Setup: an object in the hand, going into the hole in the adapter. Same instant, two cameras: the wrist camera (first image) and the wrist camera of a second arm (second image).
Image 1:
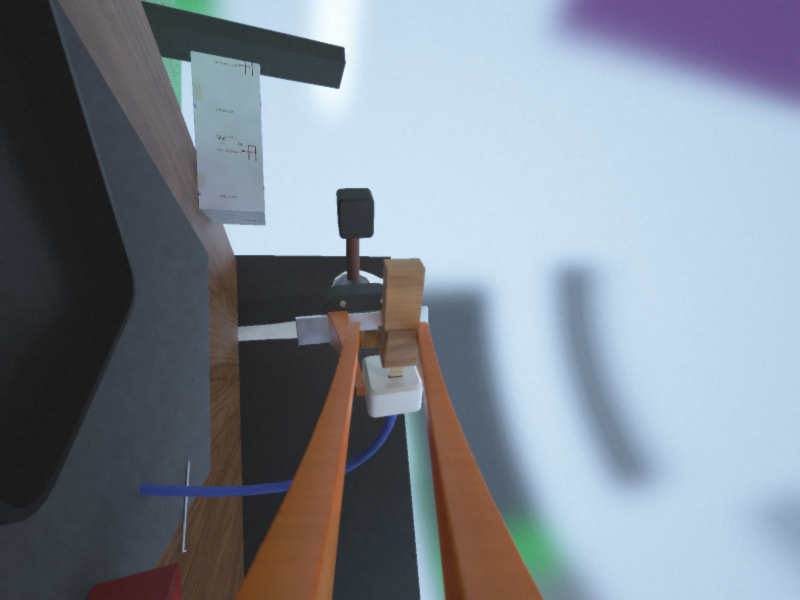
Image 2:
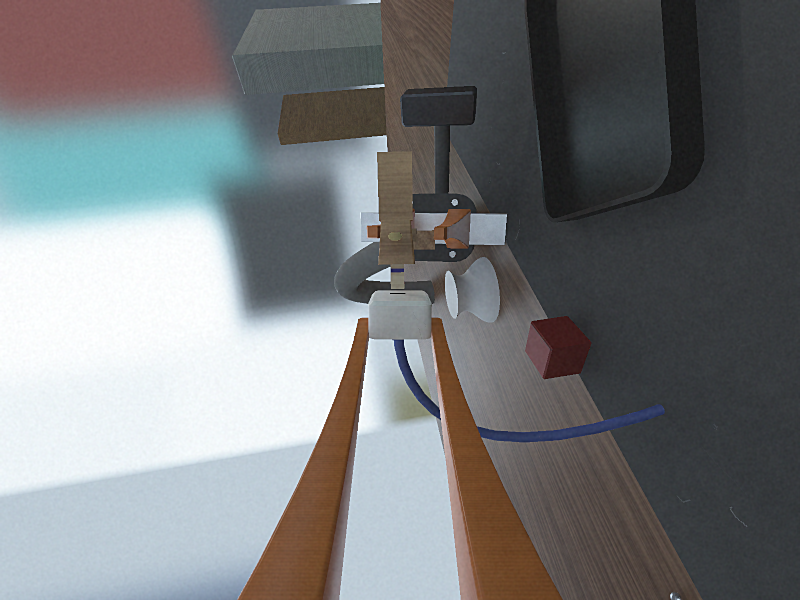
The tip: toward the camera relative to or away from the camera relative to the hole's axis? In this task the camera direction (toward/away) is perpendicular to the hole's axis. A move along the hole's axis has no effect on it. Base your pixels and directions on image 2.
away

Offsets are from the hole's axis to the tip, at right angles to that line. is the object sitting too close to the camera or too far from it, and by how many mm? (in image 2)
too far from the camera, 1.5 mm

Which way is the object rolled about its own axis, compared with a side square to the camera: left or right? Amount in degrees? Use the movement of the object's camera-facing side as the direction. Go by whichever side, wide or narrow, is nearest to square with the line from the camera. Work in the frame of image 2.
Unclear from this view: somewhere between 10° left and 25° right. I'd look again from closer, or from another side.

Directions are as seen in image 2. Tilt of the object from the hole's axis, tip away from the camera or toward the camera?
toward

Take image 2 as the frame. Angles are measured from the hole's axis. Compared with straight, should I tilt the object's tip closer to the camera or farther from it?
Farther from the camera.

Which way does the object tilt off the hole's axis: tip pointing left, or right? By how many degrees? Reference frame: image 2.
1° right

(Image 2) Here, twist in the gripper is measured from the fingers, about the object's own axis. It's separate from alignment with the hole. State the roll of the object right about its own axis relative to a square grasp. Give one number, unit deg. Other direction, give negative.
+9

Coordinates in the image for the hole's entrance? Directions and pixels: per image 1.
(395, 376)

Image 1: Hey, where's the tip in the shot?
(396, 375)

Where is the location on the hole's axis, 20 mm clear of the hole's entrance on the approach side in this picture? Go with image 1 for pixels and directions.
(396, 343)

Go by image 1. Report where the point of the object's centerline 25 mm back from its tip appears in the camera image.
(399, 333)

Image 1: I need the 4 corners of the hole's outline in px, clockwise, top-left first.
(387, 375), (402, 373), (402, 376), (388, 378)

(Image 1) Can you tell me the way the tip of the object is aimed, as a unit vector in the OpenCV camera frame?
[-0.06, 0.85, 0.52]

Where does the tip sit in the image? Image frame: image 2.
(397, 288)

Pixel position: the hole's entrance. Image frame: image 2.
(397, 293)

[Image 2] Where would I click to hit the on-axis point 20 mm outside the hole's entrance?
(397, 249)

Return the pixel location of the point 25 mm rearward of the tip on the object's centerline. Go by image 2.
(396, 234)

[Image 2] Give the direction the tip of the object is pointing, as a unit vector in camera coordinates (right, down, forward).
[0.02, 0.99, 0.17]

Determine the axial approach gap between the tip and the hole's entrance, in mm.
1.9

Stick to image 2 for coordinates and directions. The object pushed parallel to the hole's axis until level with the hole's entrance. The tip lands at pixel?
(397, 292)

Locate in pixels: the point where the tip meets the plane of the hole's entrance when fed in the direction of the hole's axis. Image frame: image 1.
(396, 378)

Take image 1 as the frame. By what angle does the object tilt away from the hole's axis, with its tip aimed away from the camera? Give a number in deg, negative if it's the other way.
+2

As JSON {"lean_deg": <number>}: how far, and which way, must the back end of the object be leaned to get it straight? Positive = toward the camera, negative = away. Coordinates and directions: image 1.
{"lean_deg": -2}
